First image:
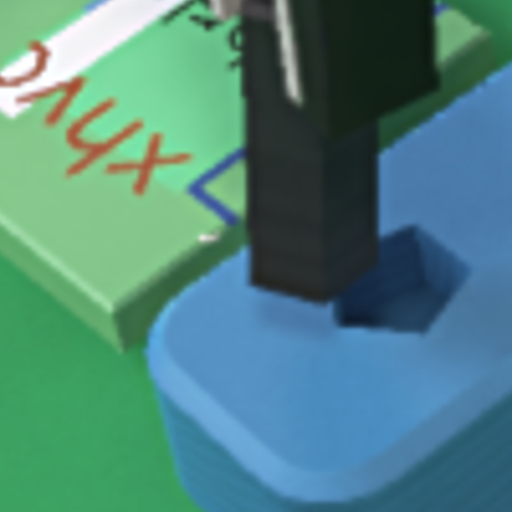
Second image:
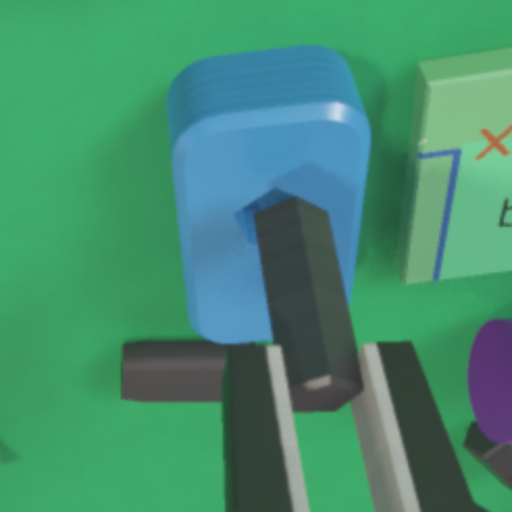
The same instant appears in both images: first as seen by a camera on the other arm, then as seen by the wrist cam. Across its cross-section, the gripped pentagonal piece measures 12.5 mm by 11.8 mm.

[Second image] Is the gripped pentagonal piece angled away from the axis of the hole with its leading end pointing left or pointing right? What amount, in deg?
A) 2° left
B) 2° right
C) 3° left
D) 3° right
B
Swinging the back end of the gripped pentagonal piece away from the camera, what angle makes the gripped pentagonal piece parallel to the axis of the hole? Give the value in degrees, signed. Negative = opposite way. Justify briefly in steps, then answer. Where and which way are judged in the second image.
Leading end at [287, 215]
30 mm back along its center line: [317, 378]
If it were straight, that would be at [319, 362]
The difference has a component of 18.2 px farther from the camera
At about 3.86 px/mm, that's 18.2 / 3.86 = 4.7 mm
Its back end leans asin(4.7 / 30) = 9° that way, so its leading end points closer to the camera
=> -9
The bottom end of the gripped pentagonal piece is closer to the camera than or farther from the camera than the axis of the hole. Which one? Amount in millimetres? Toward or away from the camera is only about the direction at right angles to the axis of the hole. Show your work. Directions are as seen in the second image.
The second image: leading end at [287, 215], hole at [274, 218]
The first image: leading end at [310, 267], hole at [395, 281]
Let g be the gap along the axis, d the offset away from the second image's camera, and s the offset to the right in the second image
s ≈ 2.3 mm
In the second image it looks 0.0 mm out along the axis: 0.71 g + 0.7 d - 0.01 s = 0.0
In the first image it looks -7.7 mm across the axis (right is positive): 0.76 d - 0.65 s = -7.7
Solving: g = 8.1 mm, d = -8.2 mm
=> 8.2 mm closer
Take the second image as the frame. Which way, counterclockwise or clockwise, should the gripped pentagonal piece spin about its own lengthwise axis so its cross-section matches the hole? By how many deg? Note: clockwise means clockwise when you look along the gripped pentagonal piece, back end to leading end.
8° counterclockwise
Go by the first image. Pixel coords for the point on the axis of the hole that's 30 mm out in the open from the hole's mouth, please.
[353, 58]
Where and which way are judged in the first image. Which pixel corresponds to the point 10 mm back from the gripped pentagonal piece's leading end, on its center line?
[308, 185]
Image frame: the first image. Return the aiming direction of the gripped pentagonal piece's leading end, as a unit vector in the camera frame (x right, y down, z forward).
[-0.04, 0.86, 0.50]
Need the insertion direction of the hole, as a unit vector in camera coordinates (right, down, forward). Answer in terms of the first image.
[0.08, 0.80, 0.59]
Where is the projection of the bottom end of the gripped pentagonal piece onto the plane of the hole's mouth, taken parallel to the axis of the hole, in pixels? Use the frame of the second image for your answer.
[280, 183]
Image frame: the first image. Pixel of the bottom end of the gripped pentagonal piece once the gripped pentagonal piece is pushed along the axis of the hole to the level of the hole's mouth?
[322, 324]
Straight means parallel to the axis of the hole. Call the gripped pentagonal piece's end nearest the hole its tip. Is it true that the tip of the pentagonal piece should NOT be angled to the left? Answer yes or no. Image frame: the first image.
yes
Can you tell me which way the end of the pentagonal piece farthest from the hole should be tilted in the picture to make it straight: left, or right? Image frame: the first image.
Left
